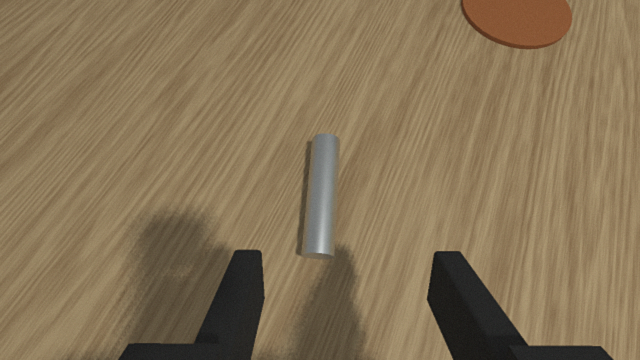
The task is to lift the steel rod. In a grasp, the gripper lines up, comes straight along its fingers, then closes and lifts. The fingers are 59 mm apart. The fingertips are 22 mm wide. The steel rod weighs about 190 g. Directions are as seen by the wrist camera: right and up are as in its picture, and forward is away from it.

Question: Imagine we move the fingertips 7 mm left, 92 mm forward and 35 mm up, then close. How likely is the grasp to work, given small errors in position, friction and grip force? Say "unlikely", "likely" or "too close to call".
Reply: likely
